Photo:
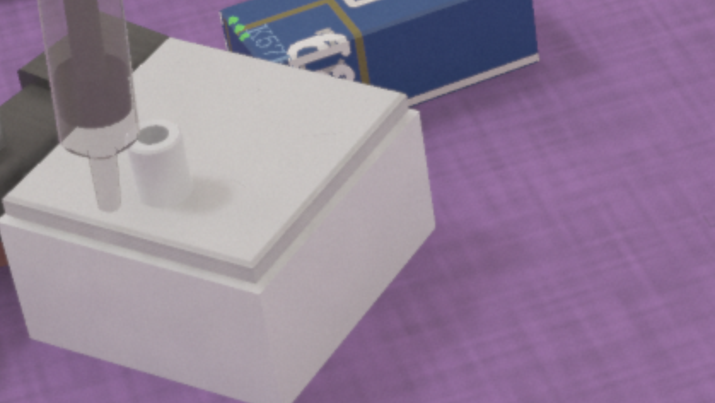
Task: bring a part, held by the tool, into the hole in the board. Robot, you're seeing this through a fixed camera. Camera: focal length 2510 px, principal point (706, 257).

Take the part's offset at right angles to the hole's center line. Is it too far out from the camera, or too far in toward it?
Too far in toward the camera, 18 mm.

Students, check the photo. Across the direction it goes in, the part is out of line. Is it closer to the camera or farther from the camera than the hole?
Closer

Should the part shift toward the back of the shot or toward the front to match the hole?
Toward the back

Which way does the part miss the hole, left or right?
left

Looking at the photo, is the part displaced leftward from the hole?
Yes

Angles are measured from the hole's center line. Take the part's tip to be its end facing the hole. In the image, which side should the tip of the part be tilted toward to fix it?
Right
